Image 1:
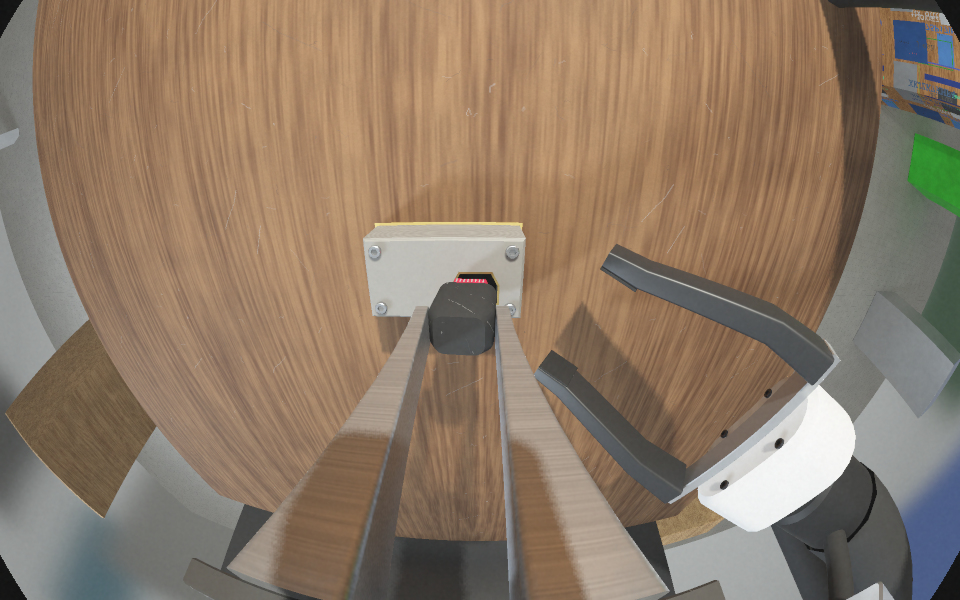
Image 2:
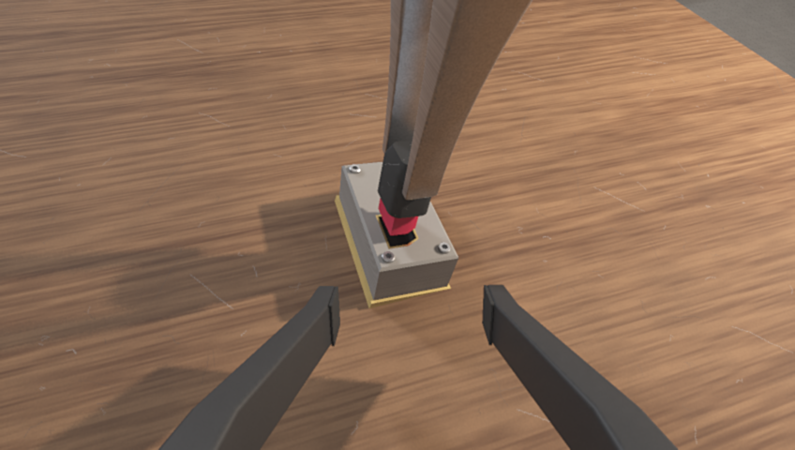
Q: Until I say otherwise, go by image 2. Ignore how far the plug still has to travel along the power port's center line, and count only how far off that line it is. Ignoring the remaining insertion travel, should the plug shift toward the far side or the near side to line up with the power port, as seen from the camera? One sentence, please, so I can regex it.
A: It should shift toward the near side.
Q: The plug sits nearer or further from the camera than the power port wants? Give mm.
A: Further, 1.6 mm.
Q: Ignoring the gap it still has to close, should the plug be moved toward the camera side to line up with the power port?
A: Yes
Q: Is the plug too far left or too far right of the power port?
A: left
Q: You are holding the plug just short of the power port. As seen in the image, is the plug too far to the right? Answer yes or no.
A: No
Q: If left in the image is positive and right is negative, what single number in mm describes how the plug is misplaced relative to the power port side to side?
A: +1.2 mm
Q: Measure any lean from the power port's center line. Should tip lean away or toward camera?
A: away
